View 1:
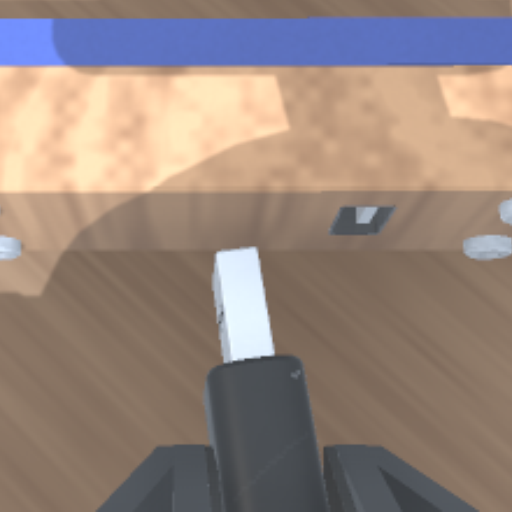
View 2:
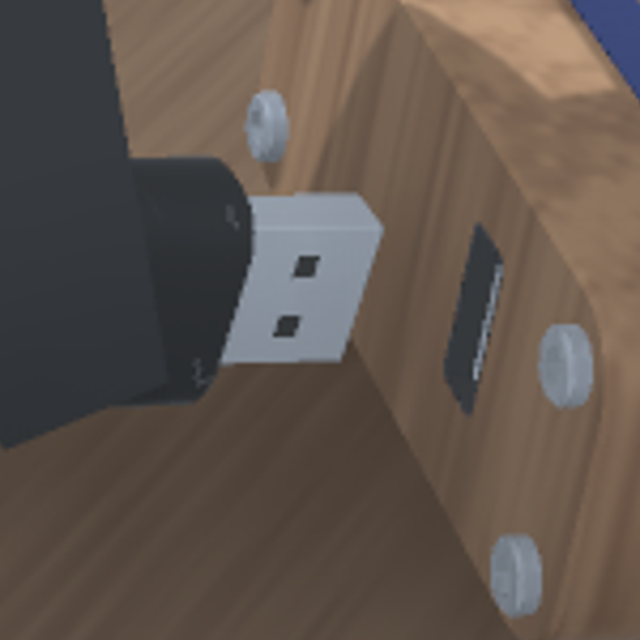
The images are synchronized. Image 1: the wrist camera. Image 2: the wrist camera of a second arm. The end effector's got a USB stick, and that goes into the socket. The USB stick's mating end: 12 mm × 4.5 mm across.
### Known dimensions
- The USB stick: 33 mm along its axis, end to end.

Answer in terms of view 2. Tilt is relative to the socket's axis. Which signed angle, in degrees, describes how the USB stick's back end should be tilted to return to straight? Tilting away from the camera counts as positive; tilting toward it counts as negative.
+9°
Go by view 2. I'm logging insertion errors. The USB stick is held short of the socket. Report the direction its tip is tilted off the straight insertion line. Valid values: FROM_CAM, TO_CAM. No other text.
FROM_CAM
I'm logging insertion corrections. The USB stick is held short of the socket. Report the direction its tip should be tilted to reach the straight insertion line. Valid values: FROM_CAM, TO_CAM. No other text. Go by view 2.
TO_CAM
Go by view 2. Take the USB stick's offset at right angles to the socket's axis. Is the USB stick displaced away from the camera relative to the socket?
Yes
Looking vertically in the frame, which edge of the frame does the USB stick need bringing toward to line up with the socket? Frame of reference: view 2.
The bottom edge
